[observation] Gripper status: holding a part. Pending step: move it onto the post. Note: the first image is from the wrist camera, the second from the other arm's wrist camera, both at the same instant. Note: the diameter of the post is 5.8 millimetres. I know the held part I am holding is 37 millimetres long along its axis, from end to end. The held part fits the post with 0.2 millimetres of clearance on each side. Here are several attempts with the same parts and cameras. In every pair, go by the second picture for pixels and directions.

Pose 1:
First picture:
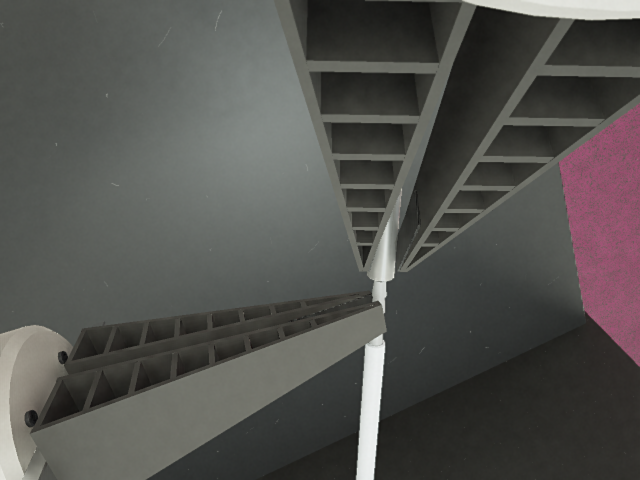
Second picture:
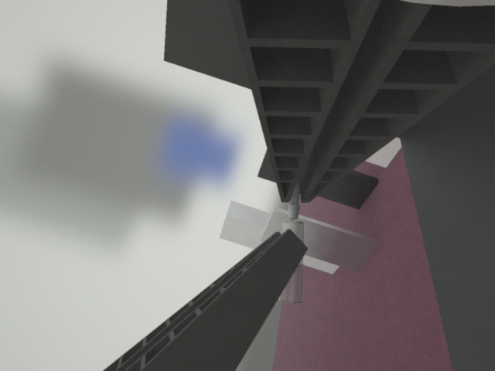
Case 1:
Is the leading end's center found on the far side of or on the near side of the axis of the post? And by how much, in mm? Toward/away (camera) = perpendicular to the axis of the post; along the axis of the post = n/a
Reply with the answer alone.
0.0 mm
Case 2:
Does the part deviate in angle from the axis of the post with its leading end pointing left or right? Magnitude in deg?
0 degrees
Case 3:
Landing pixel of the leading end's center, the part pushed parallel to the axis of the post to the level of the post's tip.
[293, 218]

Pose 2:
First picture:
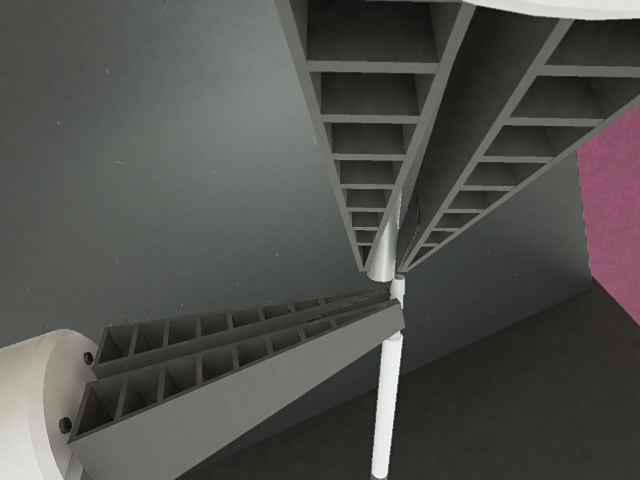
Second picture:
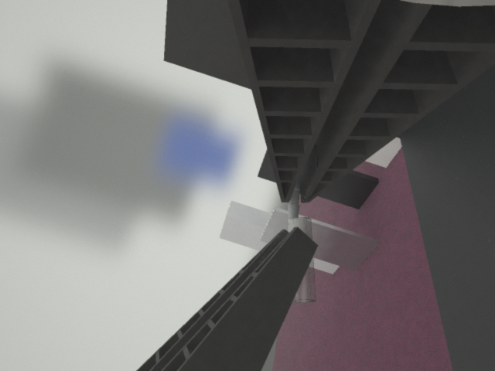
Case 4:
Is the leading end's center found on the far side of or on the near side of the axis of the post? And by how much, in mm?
Near side, 6.6 mm
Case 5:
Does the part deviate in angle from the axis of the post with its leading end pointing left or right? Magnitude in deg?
Left, 5 degrees
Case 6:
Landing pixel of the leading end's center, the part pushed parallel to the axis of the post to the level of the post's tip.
[299, 217]

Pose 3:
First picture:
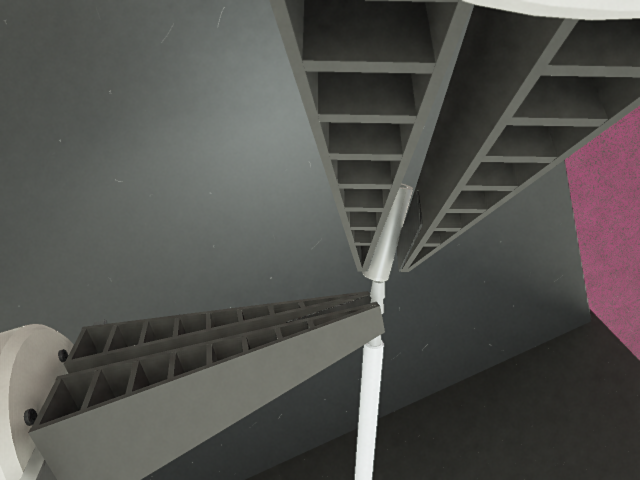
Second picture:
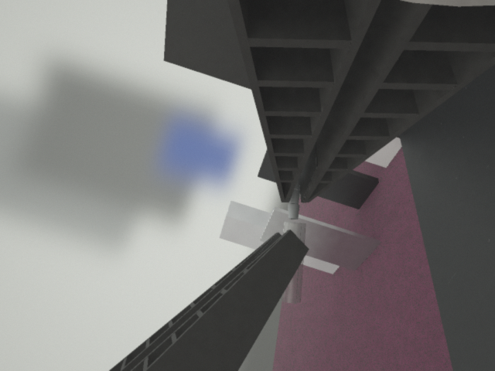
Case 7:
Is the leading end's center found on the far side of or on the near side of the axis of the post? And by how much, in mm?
Near side, 1.3 mm
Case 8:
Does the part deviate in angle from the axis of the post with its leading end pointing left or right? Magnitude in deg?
Right, 2 degrees
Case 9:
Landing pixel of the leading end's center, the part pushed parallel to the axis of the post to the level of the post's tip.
[295, 218]
